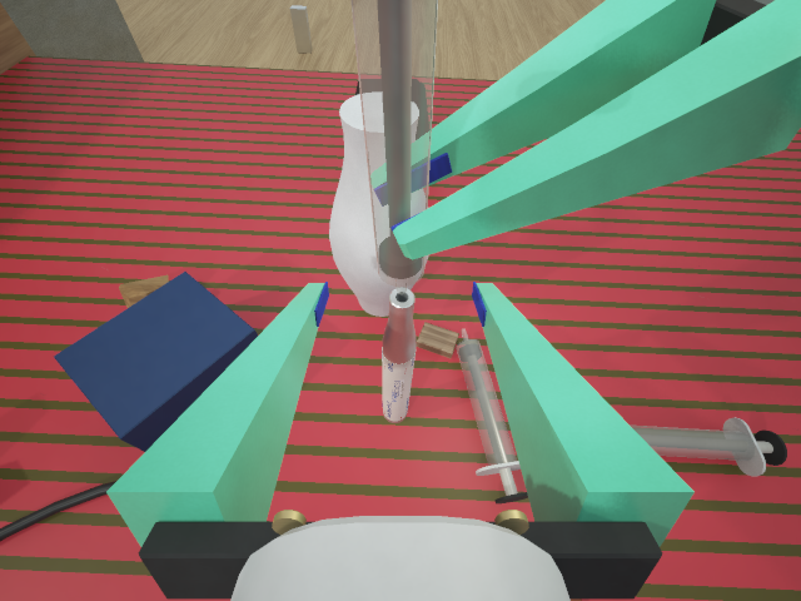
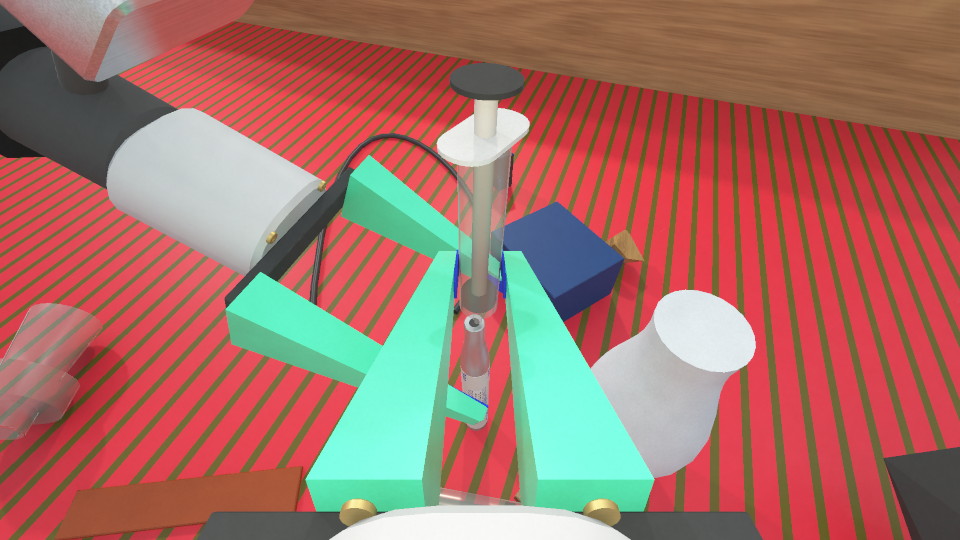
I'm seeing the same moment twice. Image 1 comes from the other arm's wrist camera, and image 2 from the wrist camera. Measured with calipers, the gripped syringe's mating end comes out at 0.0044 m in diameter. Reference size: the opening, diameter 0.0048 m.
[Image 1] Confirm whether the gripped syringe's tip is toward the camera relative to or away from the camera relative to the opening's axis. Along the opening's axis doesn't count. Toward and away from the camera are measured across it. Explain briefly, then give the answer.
Image 1: tip at (401, 290), opening at (402, 297)
Image 2: tip at (477, 320), opening at (474, 322)
Let g be the gap along the axis, d the offset away from image 1's camera, and s the offset to the right in image 1
s ≈ -0.3 mm
In image 1 it looks 2.2 mm out along the axis: 0.6 g + 0.8 d = 2.2
In image 2 it looks 0.7 mm out along the axis: 0.54 g - 0.33 d - 0.78 s = 0.7
Solving: g = 1.7 mm, d = 1.4 mm
Final answer: Away
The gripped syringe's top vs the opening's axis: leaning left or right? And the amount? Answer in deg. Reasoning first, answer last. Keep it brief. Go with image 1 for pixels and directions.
Tip at (401, 290)
50 mm back along its center line: (398, 170)
If it were straight, that would be at (408, 171)
The difference has a component of 10.1 px left
At about 3.9 px/mm, that's 10.1 / 3.9 = 2.6 mm
Its top leans asin(2.6 / 50) = 3° that way, so its tip points right
Final answer: Left, 3°
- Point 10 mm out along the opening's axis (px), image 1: (403, 279)
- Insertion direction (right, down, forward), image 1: [-0.03, 0.59, 0.81]
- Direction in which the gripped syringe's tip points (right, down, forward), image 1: [0.02, 0.60, 0.80]
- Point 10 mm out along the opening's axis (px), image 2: (474, 309)
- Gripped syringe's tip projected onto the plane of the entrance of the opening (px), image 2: (477, 323)
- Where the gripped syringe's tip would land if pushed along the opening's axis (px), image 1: (401, 293)
